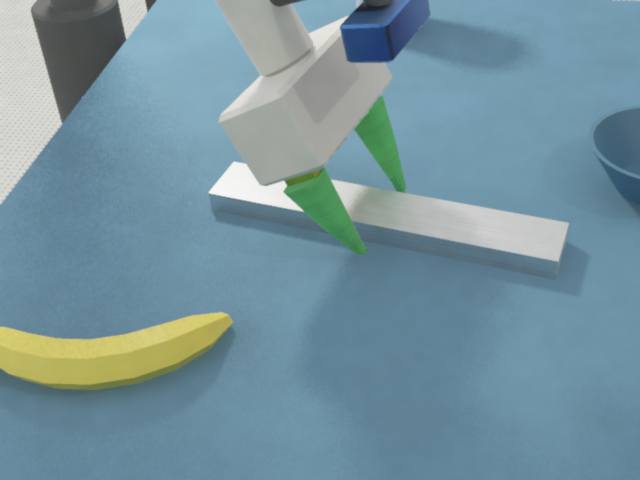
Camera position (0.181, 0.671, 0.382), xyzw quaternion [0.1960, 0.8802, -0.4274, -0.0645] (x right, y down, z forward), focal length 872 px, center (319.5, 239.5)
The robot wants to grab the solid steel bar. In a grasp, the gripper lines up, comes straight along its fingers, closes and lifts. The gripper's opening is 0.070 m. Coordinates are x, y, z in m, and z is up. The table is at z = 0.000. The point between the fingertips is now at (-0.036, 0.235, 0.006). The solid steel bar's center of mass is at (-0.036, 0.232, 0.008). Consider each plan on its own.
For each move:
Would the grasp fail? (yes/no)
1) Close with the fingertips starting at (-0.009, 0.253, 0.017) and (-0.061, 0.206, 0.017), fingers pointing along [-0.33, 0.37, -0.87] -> yes
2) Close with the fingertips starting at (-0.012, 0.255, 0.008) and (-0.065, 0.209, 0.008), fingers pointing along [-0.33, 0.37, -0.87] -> no
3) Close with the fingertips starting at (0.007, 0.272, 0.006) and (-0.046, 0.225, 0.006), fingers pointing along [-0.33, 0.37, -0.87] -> yes
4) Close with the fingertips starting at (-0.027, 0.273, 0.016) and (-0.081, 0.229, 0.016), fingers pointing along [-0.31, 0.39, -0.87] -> yes
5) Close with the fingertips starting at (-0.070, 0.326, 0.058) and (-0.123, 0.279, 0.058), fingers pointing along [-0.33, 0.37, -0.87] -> yes
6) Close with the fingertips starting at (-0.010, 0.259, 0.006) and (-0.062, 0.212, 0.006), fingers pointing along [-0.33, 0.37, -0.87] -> no
